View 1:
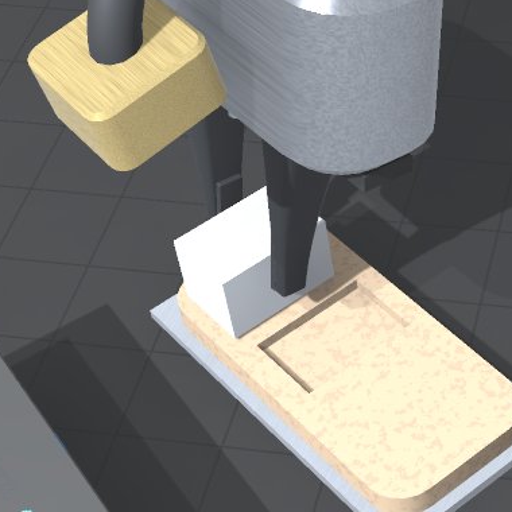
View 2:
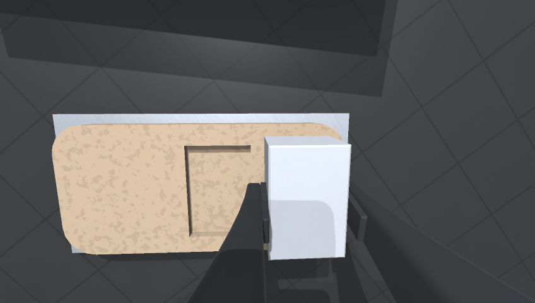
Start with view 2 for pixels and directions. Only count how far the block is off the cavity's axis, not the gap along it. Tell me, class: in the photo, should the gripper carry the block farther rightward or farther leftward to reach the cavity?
It should carry it farther leftward.

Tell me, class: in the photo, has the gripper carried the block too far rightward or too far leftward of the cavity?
It has carried it too far rightward.

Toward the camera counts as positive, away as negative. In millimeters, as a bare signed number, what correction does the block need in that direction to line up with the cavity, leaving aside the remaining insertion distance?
-4

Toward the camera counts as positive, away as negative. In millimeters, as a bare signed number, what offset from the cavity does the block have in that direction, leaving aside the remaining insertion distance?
4

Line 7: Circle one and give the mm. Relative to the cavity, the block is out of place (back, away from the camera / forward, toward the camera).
Forward, toward the camera, 4 mm
